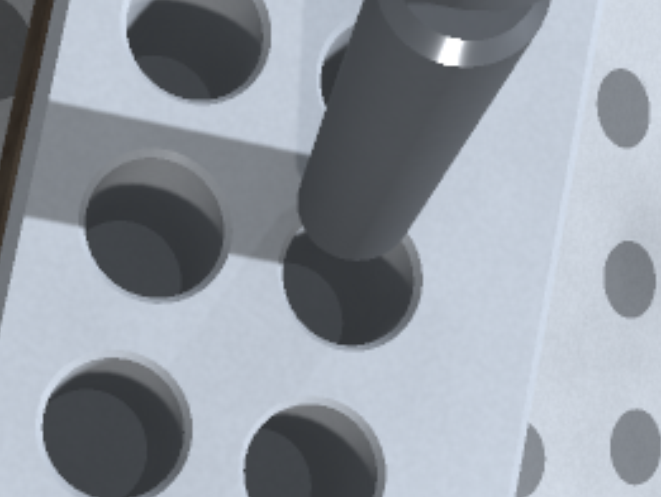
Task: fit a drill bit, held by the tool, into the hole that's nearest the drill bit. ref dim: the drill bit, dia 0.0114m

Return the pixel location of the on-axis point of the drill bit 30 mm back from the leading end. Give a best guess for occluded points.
[424, 62]
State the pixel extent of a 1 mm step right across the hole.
9.5
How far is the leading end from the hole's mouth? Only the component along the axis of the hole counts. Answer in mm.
3.4 mm
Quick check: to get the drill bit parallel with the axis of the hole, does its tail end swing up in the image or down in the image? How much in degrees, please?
down, 3.7 degrees
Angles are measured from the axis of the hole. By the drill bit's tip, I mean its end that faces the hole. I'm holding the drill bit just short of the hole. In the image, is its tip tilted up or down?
Down
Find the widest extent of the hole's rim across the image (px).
139 px
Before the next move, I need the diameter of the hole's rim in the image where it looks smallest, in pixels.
129 px
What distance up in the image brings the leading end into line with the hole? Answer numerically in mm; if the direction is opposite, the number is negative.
-5.9
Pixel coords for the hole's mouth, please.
[351, 275]
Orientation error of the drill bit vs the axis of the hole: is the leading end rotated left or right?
right
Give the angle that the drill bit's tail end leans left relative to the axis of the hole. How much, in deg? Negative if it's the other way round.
+9.2
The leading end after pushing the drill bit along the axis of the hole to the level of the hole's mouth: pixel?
[342, 216]
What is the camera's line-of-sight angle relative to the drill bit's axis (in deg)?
22.1 degrees
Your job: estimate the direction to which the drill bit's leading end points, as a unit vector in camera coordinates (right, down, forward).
[-0.03, 0.10, 0.99]
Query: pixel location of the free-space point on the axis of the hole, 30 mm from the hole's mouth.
[480, 185]
